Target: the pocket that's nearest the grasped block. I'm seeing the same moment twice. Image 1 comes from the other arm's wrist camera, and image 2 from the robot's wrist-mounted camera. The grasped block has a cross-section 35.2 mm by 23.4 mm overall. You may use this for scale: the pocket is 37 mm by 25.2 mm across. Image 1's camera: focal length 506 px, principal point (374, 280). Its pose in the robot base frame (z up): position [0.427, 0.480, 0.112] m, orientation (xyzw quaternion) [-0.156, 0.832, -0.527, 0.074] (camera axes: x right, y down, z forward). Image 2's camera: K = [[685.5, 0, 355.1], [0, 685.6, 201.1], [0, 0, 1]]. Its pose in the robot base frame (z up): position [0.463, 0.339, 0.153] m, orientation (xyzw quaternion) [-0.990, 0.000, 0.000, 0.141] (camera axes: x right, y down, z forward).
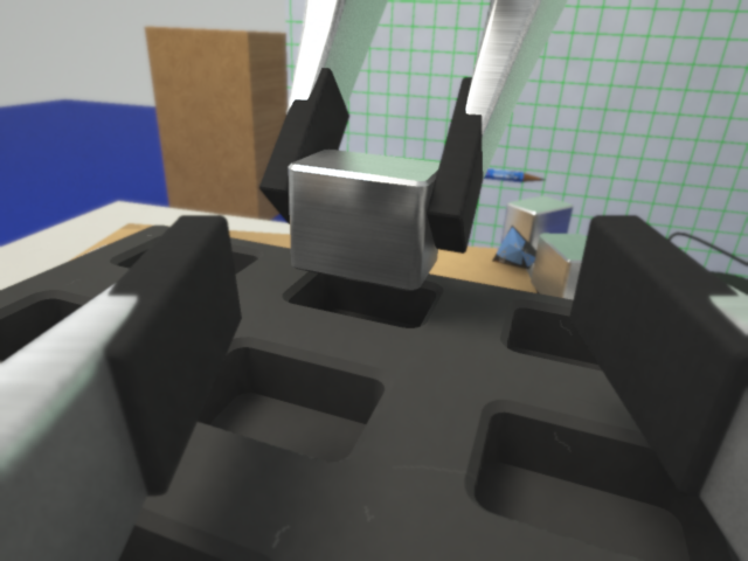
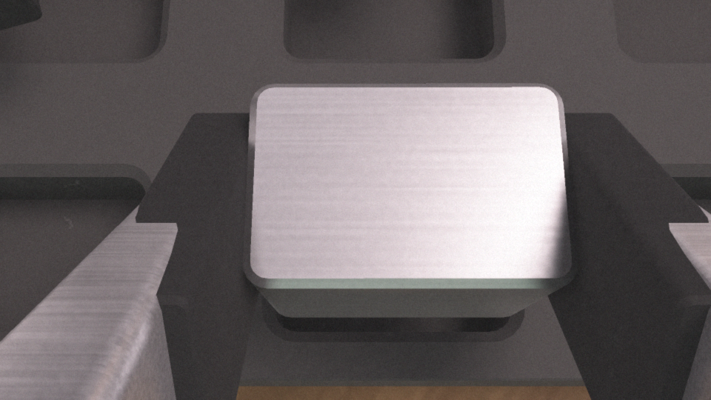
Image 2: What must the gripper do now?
It's lined up and straight, so push it straight in.
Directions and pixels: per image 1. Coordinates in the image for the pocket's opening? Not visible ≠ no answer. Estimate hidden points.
(364, 291)
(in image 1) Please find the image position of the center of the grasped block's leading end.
(365, 264)
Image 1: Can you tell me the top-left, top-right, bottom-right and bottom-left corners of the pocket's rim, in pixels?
(283, 298), (323, 263), (440, 285), (417, 327)
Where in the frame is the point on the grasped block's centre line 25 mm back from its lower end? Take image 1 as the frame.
(369, 172)
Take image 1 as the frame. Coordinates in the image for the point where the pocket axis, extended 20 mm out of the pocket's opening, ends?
(367, 223)
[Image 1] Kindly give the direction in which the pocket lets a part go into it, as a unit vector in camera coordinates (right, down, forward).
[-0.04, 0.90, 0.43]
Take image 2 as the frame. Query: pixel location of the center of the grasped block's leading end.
(395, 237)
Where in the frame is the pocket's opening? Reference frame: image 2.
(392, 249)
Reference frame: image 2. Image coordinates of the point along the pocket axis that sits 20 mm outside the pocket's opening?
(400, 216)
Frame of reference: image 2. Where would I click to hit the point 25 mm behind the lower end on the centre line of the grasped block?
(407, 185)
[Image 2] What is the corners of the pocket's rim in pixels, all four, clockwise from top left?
(277, 173), (505, 173), (515, 330), (272, 330)
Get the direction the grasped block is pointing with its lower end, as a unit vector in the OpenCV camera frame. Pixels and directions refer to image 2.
[0.00, 0.28, 0.96]
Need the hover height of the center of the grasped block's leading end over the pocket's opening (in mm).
8.4 mm
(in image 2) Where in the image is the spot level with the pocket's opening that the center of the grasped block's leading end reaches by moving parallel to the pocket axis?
(392, 249)
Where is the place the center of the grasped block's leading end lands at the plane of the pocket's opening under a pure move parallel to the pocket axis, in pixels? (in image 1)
(364, 291)
